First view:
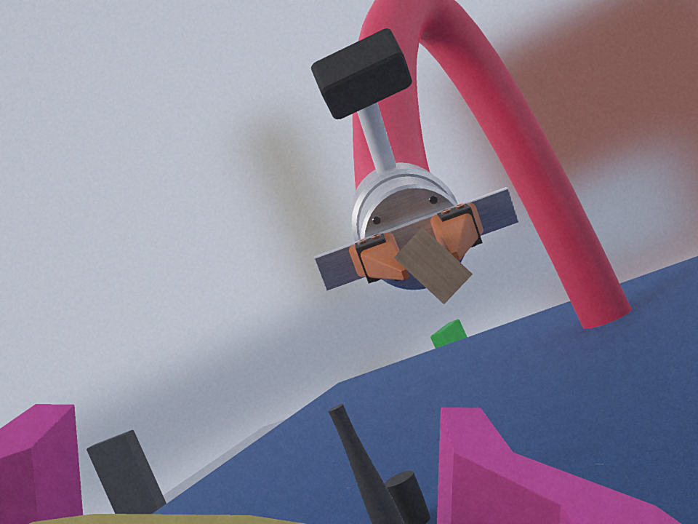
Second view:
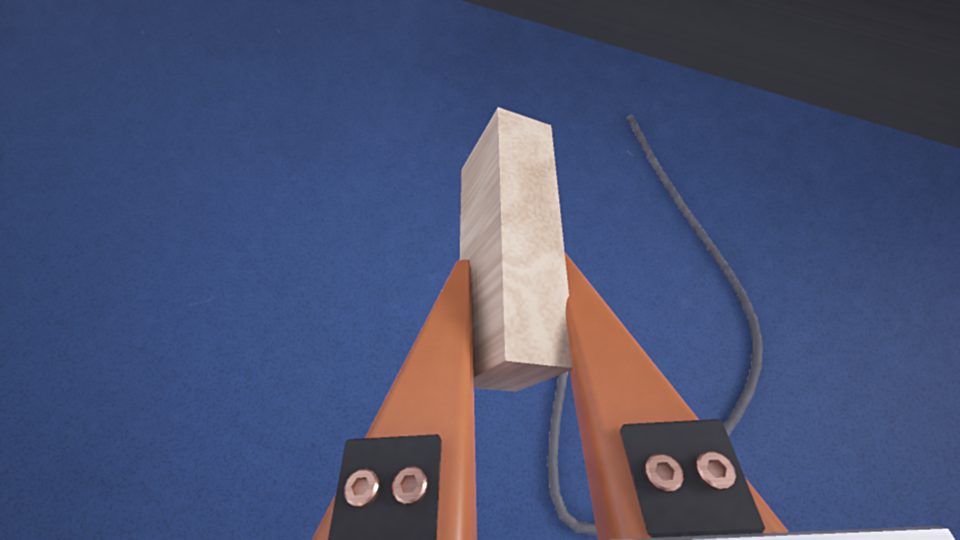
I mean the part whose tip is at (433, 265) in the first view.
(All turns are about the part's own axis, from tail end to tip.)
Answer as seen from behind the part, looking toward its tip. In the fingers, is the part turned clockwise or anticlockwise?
Clockwise
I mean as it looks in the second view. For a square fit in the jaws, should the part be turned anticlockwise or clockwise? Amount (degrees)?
27° anticlockwise
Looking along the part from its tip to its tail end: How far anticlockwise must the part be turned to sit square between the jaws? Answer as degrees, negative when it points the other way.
-27
